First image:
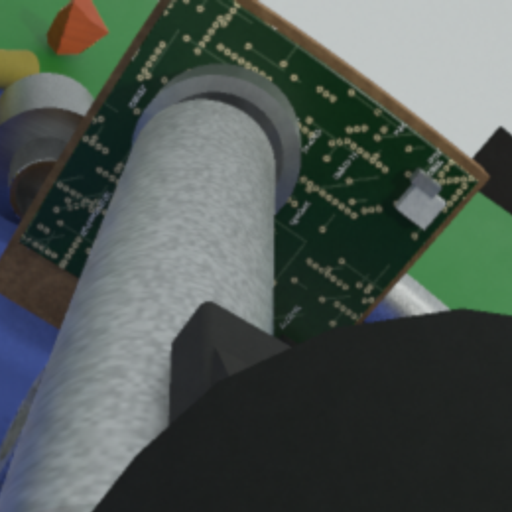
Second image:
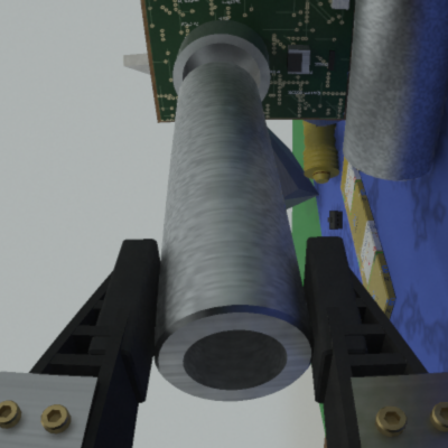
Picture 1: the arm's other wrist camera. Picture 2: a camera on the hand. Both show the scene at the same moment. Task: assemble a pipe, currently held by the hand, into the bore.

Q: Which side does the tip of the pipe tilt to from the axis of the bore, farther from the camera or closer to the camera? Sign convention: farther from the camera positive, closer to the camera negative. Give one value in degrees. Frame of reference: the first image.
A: -6
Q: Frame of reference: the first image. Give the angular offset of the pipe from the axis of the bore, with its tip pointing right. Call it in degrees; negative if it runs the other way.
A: -3
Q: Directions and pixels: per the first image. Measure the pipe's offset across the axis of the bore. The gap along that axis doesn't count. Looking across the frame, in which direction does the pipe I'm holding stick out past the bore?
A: To the left.
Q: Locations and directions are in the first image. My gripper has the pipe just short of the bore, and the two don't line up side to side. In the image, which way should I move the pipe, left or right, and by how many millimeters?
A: Right, 1.8 mm
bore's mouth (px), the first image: (215, 157)
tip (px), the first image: (202, 166)
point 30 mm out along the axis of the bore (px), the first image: (201, 197)
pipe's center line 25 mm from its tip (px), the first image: (192, 217)
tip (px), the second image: (218, 98)
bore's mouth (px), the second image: (221, 78)
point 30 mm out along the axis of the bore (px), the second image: (216, 117)
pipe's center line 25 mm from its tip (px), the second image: (220, 129)
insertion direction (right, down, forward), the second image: [0.00, -0.75, 0.66]
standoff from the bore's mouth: 13.2 mm
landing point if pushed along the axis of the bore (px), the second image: (220, 83)
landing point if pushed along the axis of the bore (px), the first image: (208, 151)
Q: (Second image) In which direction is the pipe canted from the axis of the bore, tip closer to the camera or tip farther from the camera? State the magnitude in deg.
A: 5° farther
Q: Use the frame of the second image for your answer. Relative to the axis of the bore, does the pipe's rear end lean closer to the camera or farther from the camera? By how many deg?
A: 5° closer
